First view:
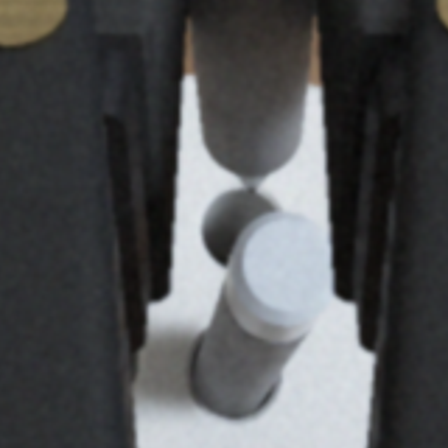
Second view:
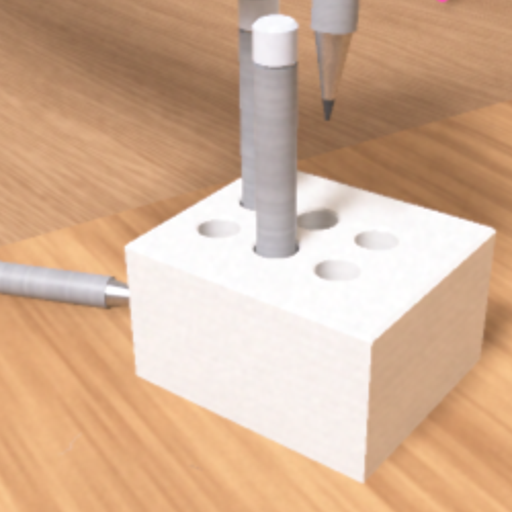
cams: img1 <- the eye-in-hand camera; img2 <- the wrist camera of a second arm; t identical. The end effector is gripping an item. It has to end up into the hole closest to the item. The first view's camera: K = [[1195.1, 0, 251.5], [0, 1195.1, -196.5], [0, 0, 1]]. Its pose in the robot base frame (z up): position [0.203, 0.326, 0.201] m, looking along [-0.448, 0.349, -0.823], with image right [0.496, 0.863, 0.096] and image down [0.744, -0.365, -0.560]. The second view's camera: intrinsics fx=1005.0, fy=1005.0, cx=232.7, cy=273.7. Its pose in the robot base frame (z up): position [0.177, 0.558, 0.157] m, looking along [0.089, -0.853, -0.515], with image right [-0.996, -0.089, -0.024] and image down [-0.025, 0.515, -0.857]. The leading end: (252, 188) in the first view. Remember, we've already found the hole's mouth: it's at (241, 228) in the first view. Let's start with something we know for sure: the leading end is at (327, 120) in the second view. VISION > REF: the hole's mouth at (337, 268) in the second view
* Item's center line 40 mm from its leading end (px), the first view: (252, 38)
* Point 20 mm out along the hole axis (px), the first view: (256, 182)
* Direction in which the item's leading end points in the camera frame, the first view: [0.00, 0.56, 0.83]
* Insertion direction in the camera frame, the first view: [-0.10, 0.56, 0.82]
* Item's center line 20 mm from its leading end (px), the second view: (334, 26)
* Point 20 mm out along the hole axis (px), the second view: (340, 189)
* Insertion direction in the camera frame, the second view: [0.02, 0.86, 0.51]
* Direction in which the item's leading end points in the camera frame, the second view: [-0.03, 0.90, 0.44]
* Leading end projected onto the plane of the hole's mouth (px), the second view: (323, 258)
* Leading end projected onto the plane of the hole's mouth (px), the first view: (226, 266)

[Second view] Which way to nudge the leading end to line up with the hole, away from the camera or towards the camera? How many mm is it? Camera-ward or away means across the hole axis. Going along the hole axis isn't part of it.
Towards, 4.1 mm

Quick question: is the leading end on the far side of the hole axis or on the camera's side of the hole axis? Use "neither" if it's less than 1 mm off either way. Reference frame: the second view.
Far side

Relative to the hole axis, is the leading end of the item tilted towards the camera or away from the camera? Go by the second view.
Towards

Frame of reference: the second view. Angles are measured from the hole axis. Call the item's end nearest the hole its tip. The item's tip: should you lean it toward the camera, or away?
away

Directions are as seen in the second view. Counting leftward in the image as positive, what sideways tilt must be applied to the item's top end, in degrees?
3°

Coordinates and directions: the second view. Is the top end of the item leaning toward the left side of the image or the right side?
Right side

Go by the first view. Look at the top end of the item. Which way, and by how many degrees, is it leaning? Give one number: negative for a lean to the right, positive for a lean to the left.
+6°

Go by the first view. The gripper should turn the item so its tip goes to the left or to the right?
So the tip goes to the left.

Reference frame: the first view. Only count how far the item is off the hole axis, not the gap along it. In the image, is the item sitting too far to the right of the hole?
No
